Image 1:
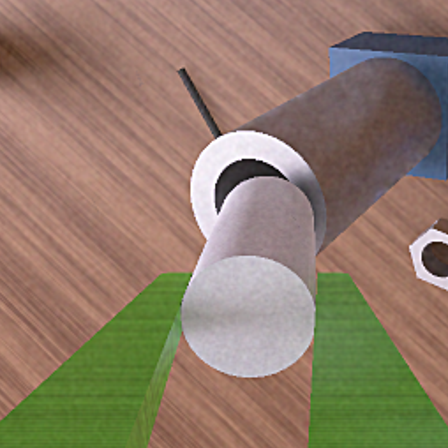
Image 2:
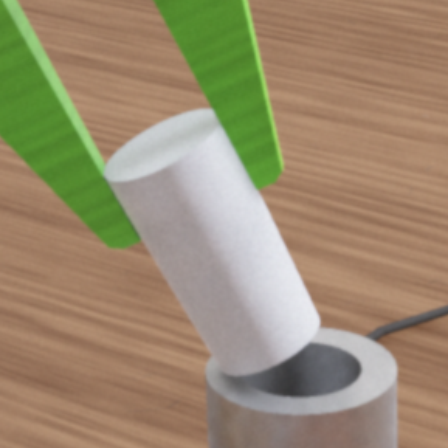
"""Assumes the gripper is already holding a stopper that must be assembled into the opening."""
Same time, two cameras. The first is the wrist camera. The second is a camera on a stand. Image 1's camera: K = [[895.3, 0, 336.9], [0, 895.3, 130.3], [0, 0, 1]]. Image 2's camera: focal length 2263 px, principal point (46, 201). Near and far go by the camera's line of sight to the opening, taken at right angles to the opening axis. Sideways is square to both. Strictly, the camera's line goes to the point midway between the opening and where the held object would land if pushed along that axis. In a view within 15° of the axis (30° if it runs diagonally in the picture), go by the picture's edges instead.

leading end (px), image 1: (267, 219)
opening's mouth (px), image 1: (256, 205)
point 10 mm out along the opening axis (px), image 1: (233, 221)
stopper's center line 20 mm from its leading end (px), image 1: (259, 259)
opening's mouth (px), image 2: (300, 369)
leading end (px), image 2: (268, 342)
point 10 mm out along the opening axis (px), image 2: (299, 319)
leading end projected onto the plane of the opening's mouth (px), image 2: (269, 368)
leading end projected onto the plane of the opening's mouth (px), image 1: (278, 211)
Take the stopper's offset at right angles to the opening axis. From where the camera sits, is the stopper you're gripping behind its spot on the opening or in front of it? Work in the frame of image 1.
In front
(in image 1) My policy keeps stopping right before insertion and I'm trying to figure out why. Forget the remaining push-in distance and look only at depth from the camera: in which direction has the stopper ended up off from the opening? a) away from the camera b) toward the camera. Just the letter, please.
b
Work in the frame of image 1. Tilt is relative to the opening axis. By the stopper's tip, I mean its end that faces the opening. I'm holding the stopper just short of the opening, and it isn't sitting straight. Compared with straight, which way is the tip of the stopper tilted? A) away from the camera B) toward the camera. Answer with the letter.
A
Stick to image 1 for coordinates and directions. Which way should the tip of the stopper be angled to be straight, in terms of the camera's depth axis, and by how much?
Toward the camera, 19.5°
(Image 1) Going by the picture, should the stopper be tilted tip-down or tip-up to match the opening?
tip-down
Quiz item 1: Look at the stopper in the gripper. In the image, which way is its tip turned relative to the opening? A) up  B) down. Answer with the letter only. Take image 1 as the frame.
A
